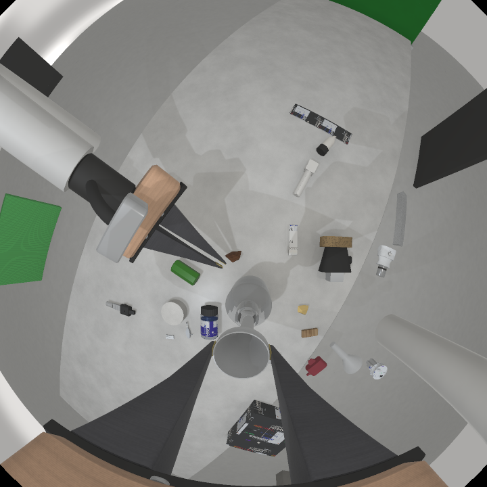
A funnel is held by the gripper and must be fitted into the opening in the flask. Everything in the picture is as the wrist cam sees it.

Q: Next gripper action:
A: It's lined up and straight, so slide it straight in.
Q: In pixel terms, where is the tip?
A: (248, 320)
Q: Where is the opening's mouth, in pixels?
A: (246, 318)
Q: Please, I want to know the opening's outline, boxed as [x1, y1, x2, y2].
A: [237, 309, 256, 326]
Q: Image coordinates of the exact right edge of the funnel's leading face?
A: (253, 321)
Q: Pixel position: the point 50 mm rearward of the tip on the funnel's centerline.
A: (244, 339)
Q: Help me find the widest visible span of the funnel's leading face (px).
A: 11 px
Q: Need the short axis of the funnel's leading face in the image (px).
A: 10 px
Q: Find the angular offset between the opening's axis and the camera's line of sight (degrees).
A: 19°
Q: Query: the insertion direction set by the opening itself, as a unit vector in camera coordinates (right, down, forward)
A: [0.06, 0.04, 1.00]
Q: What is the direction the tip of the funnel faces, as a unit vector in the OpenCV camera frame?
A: [0.09, 0.05, 0.99]
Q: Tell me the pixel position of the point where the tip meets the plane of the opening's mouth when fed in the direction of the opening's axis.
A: (248, 317)
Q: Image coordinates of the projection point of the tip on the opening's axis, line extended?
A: (246, 321)
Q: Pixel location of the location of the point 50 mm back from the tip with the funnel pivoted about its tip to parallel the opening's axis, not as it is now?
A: (246, 339)
